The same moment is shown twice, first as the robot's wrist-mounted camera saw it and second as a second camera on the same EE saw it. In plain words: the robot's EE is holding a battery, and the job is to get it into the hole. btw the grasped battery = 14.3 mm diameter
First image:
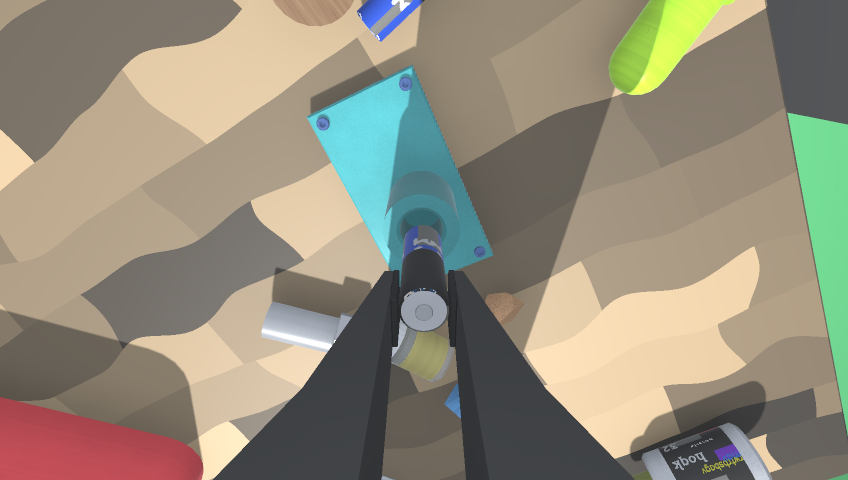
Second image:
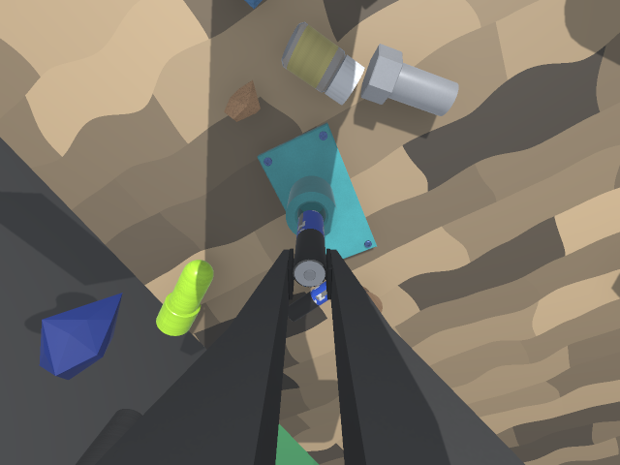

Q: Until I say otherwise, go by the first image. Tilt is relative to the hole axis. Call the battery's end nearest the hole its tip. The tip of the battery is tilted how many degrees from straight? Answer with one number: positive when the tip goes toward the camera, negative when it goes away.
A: -1.9°
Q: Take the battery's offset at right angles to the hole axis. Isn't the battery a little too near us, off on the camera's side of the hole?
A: No
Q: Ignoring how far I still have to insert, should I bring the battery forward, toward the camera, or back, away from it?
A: I should bring it forward.
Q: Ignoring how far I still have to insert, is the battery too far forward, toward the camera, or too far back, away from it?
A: It's too far back.
